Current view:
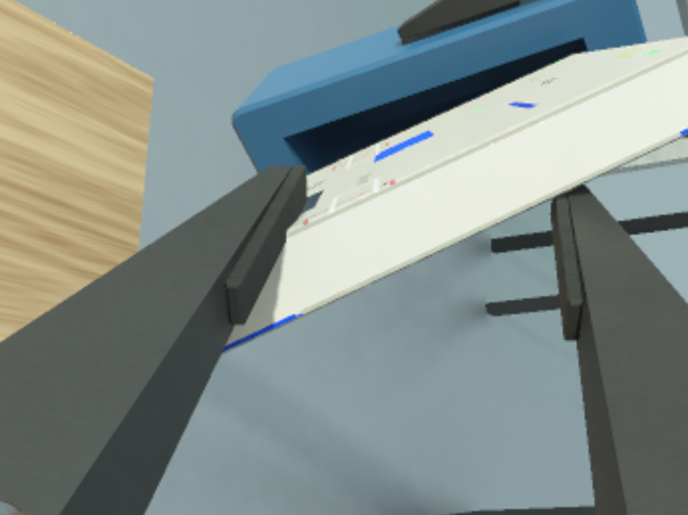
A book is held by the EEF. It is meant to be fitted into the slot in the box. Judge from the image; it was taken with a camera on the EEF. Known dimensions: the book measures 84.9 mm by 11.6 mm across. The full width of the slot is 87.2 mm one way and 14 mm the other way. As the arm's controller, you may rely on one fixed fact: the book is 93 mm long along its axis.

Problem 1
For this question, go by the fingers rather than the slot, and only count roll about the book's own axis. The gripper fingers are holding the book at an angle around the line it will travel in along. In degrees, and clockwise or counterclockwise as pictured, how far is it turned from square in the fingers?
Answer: 28 degrees, counterclockwise
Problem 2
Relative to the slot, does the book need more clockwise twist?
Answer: Yes.
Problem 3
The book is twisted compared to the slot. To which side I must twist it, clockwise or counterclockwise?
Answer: Clockwise
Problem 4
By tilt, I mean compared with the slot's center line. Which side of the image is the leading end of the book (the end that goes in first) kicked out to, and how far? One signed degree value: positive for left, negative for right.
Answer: 4°
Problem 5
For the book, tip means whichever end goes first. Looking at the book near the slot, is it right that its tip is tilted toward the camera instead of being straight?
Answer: No
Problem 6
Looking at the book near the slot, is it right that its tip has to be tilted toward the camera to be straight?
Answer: Yes
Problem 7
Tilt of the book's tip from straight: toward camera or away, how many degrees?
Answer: Away, 19°
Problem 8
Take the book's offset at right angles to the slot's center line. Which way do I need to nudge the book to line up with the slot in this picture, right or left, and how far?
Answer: Right, 0.9 mm
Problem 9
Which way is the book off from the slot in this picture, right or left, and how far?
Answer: Left, 0.9 mm
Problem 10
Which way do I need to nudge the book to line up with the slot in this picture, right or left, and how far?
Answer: Right, 0.9 mm
